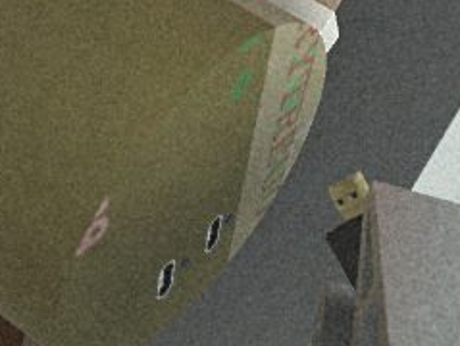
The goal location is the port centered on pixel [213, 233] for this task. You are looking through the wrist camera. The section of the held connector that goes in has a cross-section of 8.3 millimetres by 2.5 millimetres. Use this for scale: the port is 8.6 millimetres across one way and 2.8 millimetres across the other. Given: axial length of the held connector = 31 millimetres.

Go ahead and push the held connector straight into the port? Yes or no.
No. Tilt the held connector's rear end 26.9 degrees toward the top of the picture and 15.5 degrees toward the viewer, pivoting on its tip. Turn it 9.6 degrees anticlockwise, as seen from its rear end. Shift the held connector 20 mm toward the bottom of the picture and 4 mm toward the viewer. Then push it straight in.
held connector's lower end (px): (342, 179)
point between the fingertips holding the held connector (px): (391, 253)
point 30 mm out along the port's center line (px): (360, 334)
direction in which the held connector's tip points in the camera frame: [-0.49, -0.87, 0.04]
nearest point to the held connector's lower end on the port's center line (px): (273, 274)
